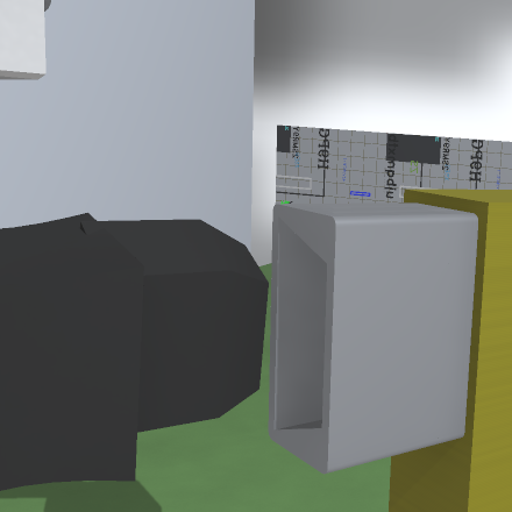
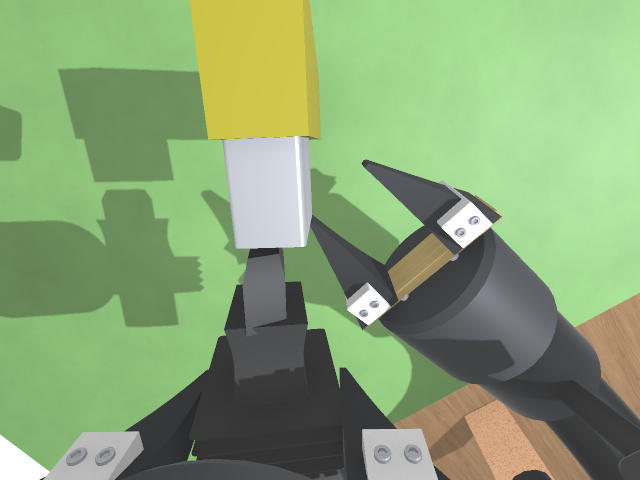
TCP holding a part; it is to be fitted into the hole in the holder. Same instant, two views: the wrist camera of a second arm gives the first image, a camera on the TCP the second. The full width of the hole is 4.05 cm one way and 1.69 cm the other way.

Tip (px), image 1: (251, 326)
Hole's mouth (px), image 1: (299, 336)
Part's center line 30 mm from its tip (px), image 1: (65, 346)
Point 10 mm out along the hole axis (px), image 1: (246, 343)
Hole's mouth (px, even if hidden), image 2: (280, 227)
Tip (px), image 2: (264, 245)
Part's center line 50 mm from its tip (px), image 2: (271, 358)
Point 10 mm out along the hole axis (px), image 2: (282, 253)
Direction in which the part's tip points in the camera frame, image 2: [0.00, -0.95, -0.30]
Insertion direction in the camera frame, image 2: [-0.04, -0.95, -0.30]
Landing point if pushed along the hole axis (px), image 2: (263, 229)
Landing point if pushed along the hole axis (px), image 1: (282, 322)
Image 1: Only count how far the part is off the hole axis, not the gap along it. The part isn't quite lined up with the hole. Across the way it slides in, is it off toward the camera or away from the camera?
away
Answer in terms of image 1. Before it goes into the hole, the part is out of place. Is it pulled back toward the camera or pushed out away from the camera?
Pushed out
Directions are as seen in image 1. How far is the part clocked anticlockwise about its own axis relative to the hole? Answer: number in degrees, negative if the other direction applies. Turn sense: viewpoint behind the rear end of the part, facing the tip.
-8.6
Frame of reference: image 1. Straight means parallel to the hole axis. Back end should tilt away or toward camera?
toward
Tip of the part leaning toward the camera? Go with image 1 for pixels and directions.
Yes
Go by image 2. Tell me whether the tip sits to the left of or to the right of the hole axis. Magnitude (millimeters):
Left, 6 mm
